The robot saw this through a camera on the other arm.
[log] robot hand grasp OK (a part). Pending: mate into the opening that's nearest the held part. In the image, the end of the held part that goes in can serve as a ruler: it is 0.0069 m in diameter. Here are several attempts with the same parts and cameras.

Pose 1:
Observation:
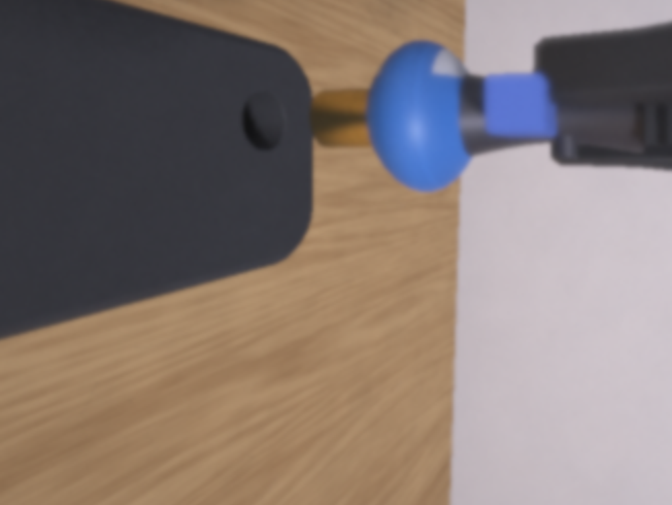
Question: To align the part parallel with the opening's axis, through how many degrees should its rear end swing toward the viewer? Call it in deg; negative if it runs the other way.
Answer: 6
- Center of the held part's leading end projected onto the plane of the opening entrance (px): (233, 119)

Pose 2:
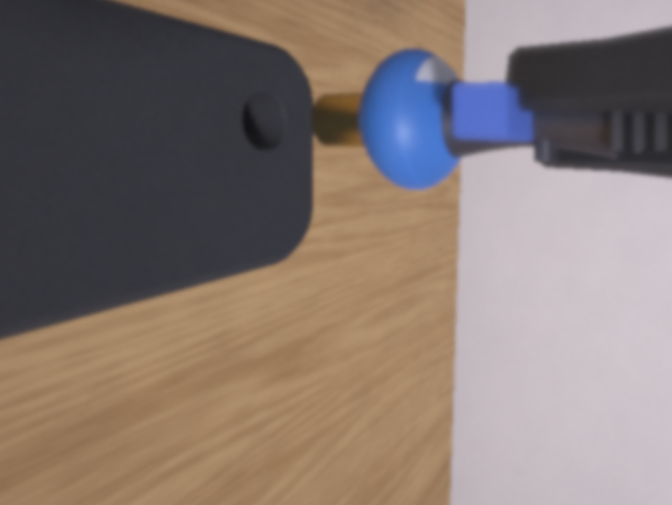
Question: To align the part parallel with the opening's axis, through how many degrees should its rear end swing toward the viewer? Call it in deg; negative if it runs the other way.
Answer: 0
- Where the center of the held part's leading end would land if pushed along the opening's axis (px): (265, 121)

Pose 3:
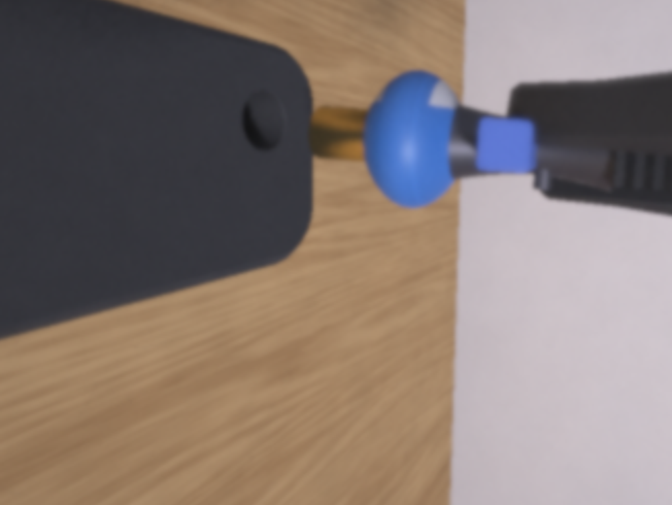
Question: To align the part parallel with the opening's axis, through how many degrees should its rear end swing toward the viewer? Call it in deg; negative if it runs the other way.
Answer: 10
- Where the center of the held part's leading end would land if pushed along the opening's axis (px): (262, 132)

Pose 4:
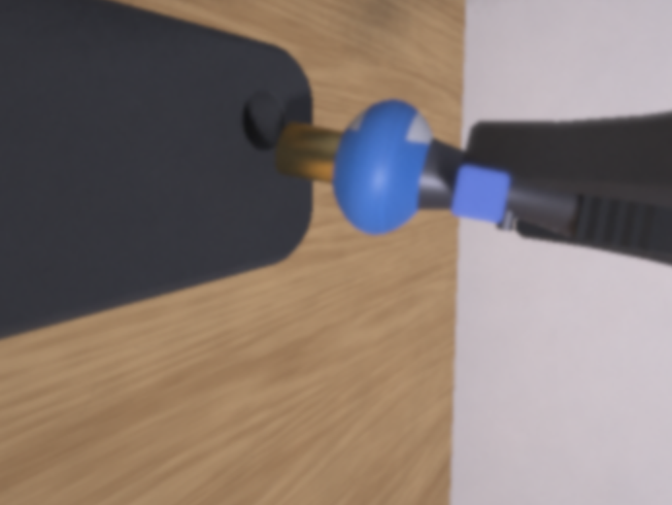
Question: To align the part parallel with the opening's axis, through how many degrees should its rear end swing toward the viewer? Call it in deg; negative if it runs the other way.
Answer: 17
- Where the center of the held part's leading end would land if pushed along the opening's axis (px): (253, 148)
